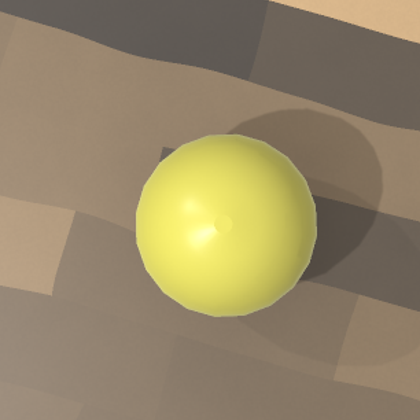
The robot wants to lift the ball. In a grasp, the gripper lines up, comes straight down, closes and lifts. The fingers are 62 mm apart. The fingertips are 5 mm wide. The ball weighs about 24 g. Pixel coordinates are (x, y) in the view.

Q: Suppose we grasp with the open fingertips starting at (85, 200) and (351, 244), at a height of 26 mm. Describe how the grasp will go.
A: It's held firmly, and lifts cleanly.
